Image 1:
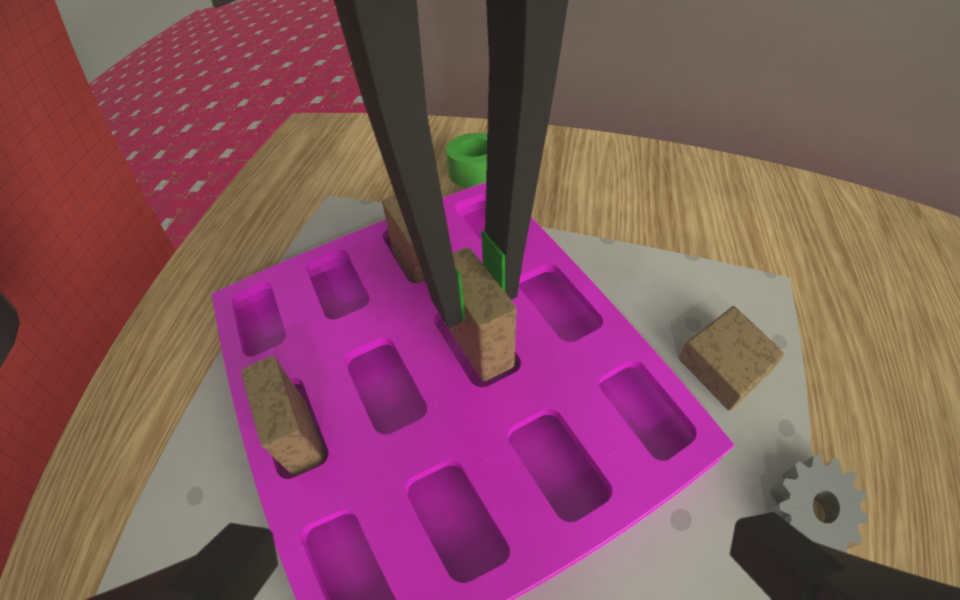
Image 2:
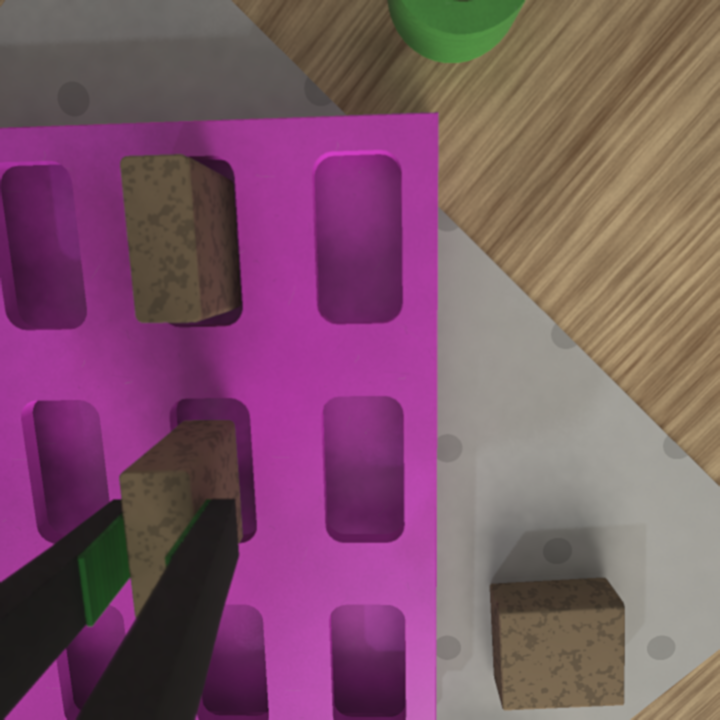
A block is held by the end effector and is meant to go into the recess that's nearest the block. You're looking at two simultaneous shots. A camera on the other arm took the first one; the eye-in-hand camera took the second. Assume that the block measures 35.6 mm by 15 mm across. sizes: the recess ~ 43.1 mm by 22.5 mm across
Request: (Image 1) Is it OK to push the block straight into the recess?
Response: Yes. It's lined up and straight, so guide it straight in.

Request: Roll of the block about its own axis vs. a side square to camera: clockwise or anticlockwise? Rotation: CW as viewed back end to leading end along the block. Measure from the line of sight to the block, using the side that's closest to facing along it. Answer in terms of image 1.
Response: Anticlockwise

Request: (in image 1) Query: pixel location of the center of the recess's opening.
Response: (475, 340)

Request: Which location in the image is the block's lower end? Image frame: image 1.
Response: (477, 342)

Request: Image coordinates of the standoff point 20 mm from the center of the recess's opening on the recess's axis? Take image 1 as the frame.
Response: (473, 310)

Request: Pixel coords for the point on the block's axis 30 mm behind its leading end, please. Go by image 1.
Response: (474, 295)

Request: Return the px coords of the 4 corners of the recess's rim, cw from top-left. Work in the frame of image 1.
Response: (429, 315), (474, 295), (526, 366), (477, 391)

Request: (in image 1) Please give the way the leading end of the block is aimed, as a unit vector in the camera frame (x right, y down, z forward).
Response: [0.03, 0.63, 0.77]

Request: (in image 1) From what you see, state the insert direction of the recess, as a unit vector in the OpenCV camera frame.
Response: [0.04, 0.63, 0.77]

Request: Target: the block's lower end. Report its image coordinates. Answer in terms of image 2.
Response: (212, 481)

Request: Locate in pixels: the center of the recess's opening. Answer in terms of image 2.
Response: (213, 472)

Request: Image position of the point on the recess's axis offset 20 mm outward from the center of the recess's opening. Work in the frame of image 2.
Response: (189, 504)

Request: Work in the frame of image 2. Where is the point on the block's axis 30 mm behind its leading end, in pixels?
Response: (172, 534)

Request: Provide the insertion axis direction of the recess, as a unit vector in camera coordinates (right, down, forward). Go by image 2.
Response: [0.04, -0.19, 0.98]

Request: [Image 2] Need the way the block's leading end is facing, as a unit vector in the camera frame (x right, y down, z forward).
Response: [0.04, -0.19, 0.98]

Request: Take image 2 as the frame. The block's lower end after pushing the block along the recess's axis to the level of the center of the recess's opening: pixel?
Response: (213, 479)

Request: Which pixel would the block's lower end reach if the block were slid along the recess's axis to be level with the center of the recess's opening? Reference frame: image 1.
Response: (477, 343)
